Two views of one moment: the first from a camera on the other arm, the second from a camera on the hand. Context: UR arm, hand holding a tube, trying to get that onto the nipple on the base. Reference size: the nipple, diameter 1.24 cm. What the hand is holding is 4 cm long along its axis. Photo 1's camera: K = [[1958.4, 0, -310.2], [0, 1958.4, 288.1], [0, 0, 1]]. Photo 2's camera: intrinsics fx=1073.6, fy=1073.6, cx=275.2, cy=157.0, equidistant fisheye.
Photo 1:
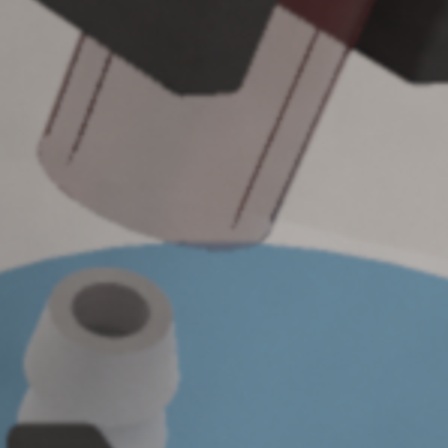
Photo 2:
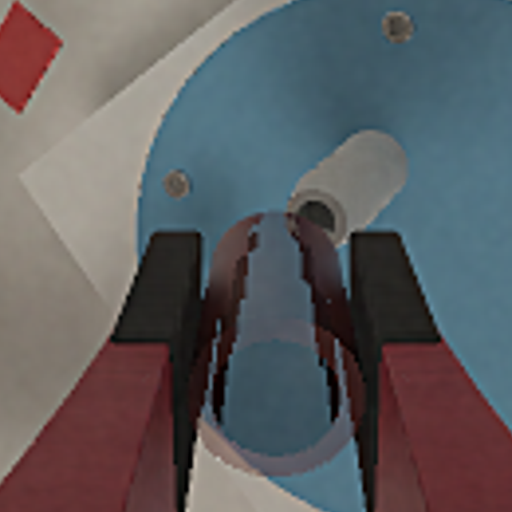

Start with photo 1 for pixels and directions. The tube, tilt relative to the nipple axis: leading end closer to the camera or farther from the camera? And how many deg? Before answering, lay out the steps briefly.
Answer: If it were straight, the tube would be seen about 49° from end-on
It's seen about 68° from end-on
Its rear end leans 68 - 49 = 19° farther from the camera, so its leading end points closer to the camera
Final answer: 19° closer
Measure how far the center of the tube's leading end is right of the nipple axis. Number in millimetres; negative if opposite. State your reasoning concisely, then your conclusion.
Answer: Leading end at (152, 189), nipple at (110, 309)
Gap along the axis ≈ 14.8 mm
Pushed straight on, it lands at (128, 330)
Its miss has a component of 21.0 px right
Scale that way ≈ 13.03 px/mm
Offset = 21.0 / 13.03 = 1.6 mm
Final answer: 1.6
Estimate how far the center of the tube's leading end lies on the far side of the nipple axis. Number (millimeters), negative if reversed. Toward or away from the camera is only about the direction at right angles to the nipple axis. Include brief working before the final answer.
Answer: Photo 1: leading end at (152, 189), nipple at (110, 309)
Photo 2: leading end at (275, 274), nipple at (315, 221)
Let g be the gap along the axis, d the offset away from photo 1's camera, and s the offset to the right in photo 1
s ≈ 1.6 mm
In photo 1 it looks 9.1 mm out along the axis: 0.71 g + 0.71 d - 0.01 s = 9.1
In photo 2 it looks 8.8 mm out along the axis: 0.47 g - 0.88 d + 0.04 s = 8.8
Solving: g = 14.8 mm, d = -2.0 mm
Final answer: -2.0
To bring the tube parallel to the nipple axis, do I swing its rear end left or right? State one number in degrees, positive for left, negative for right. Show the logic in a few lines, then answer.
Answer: Leading end at (152, 189)
10 mm back along its center line: (202, 66)
If it were straight, that would be at (170, 82)
The difference has a component of 29.4 px right
At about 14.72 px/mm, that's 29.4 / 14.72 = 2.0 mm
Its rear end leans asin(2.0 / 10) = 12° that way, so its leading end points left
Final answer: 12
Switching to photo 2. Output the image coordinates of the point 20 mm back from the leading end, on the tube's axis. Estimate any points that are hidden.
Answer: (275, 327)
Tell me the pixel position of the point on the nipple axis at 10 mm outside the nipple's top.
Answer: (290, 244)
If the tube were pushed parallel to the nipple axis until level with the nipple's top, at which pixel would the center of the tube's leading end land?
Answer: (313, 237)
